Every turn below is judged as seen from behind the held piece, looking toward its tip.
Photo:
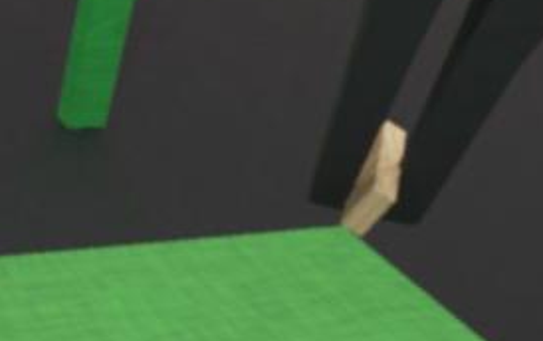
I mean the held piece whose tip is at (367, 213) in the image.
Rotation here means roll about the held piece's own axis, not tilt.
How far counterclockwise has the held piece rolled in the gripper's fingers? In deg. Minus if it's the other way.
18
